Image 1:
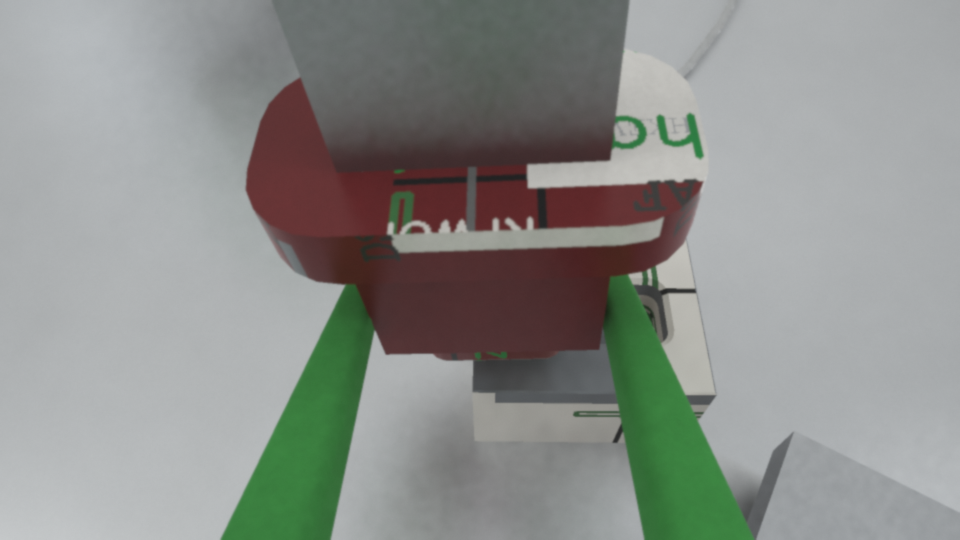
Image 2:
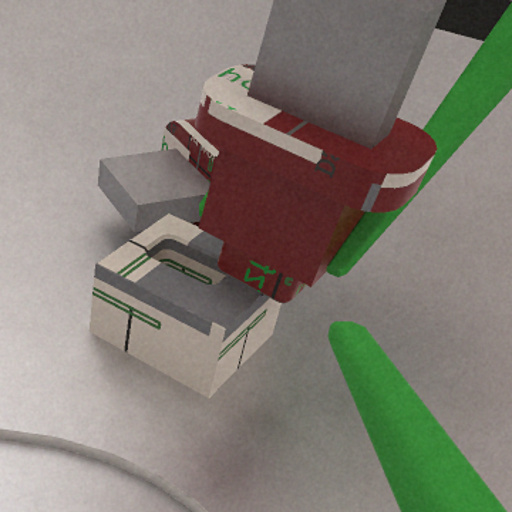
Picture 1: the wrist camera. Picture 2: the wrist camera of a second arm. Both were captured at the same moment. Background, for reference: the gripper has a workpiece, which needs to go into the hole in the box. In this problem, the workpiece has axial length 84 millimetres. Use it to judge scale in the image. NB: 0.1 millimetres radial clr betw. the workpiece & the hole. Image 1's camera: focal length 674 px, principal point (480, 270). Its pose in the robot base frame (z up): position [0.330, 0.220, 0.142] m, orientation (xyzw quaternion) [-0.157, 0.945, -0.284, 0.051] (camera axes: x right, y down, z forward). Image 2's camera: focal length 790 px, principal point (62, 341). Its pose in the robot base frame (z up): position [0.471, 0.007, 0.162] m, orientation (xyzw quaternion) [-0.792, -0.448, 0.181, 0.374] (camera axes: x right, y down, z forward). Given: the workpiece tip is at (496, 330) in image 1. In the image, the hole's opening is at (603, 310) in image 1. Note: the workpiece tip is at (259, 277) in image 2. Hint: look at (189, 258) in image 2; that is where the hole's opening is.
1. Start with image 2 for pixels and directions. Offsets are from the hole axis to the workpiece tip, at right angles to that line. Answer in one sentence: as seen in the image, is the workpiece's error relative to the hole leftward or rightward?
Its error is rightward.

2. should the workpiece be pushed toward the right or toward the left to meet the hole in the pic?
toward the left

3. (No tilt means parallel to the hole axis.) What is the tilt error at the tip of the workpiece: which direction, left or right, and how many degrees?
Left, 3.6°

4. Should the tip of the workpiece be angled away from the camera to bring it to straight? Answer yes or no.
no

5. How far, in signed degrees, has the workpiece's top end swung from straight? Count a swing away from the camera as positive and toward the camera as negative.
-1.8°

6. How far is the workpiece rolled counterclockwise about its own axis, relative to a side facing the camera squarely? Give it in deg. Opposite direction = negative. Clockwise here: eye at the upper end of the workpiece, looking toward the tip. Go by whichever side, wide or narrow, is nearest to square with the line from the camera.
-17.9

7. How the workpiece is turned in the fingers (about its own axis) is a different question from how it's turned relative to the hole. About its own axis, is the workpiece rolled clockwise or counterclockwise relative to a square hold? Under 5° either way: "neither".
neither

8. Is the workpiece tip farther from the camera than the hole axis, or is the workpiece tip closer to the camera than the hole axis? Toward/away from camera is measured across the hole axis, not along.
Closer

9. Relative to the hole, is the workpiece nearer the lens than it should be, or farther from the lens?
Nearer
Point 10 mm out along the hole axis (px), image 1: (611, 283)
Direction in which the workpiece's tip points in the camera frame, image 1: [0.08, 0.55, 0.83]
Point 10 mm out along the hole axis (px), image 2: (194, 230)
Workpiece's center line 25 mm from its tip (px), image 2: (285, 205)
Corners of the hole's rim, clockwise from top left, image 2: (143, 251), (167, 233), (236, 265), (212, 285)
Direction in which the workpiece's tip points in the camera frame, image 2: [-0.10, 0.72, 0.69]
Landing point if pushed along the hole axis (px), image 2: (259, 279)
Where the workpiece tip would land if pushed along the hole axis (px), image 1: (496, 332)

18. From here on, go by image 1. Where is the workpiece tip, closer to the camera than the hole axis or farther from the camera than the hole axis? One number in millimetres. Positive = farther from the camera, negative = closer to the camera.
-8.8

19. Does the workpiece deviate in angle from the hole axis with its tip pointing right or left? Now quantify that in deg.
4.0° right

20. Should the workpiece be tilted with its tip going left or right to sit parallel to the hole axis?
Left
